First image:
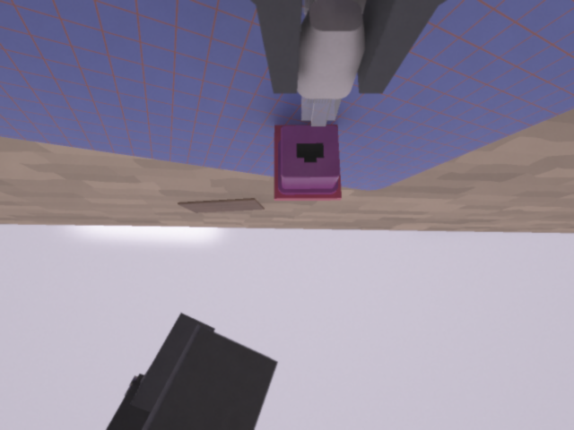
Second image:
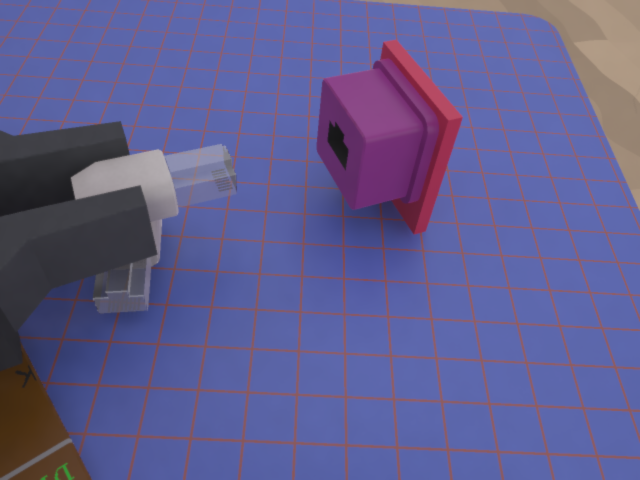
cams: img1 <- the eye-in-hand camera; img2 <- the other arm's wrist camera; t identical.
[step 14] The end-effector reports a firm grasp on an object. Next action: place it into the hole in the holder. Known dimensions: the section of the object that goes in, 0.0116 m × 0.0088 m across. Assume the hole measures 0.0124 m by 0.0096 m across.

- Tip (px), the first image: (317, 112)
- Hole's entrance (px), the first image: (310, 150)
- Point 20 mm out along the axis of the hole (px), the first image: (314, 126)
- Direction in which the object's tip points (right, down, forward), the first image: [0.00, 0.23, 0.97]
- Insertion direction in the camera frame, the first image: [0.00, 0.23, 0.97]
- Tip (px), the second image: (229, 168)
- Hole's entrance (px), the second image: (337, 145)
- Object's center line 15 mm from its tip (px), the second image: (169, 181)
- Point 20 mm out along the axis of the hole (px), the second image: (265, 161)
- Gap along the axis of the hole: 29.3 mm
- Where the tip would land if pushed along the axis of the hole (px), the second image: (337, 144)
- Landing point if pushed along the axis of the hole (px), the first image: (310, 150)

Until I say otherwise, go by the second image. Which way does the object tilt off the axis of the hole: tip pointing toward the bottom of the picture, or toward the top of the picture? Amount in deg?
0 degrees

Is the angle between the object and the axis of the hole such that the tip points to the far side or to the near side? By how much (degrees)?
0 degrees

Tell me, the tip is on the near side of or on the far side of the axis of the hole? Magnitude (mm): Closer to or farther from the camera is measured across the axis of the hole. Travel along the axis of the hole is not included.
0.2 mm to the far side

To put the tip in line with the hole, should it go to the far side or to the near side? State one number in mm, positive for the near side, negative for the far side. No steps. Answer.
0.2

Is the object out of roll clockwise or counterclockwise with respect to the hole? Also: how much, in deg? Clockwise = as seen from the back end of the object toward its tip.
0 degrees
